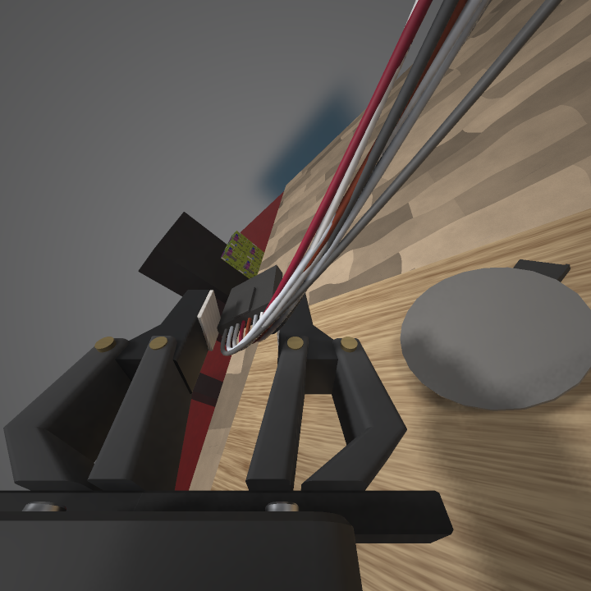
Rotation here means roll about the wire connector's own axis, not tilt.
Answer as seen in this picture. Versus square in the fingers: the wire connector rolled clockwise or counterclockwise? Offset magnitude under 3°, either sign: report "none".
Counterclockwise
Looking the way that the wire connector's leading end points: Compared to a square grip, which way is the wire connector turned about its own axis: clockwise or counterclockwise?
Counterclockwise
